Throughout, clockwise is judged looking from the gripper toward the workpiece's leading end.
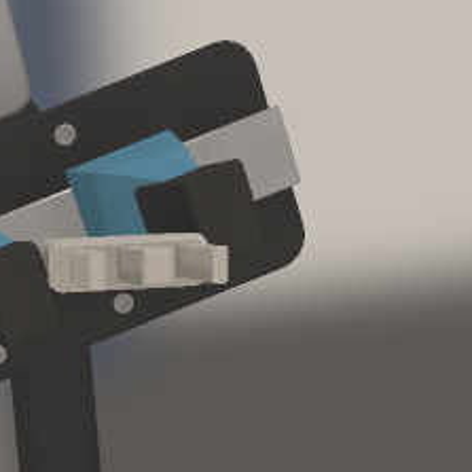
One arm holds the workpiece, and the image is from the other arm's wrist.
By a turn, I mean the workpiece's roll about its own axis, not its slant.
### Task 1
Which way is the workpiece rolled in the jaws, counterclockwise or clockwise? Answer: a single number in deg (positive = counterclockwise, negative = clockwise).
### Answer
18
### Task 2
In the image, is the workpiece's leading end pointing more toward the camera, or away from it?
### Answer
Toward
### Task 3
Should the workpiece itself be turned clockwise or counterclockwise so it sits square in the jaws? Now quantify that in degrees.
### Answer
Clockwise, 18 deg
